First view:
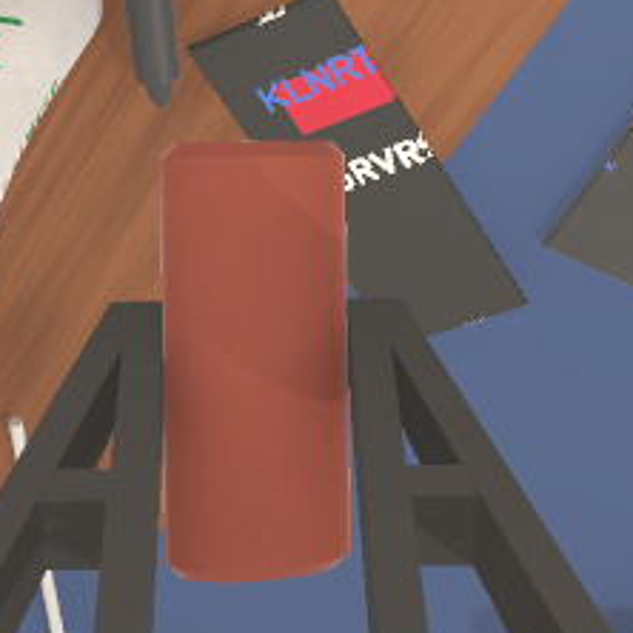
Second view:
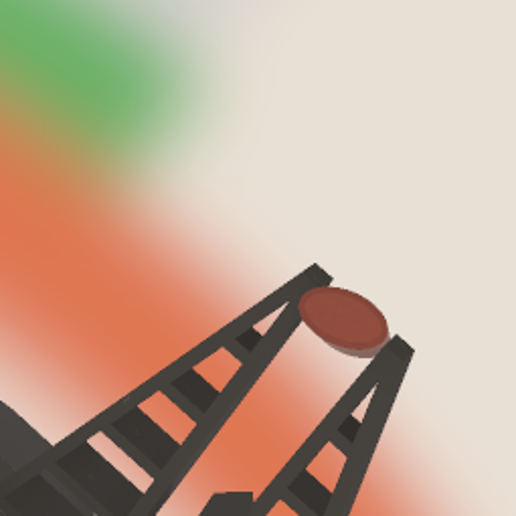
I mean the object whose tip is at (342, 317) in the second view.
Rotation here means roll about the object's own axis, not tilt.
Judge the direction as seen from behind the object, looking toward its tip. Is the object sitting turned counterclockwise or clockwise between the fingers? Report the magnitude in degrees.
clockwise, 18.5°

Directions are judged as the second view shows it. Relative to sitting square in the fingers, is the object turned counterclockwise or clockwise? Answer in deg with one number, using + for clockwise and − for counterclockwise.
-18.5

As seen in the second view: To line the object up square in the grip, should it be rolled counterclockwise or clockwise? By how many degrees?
clockwise, 18.5°

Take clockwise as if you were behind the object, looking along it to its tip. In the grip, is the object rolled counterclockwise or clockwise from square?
clockwise
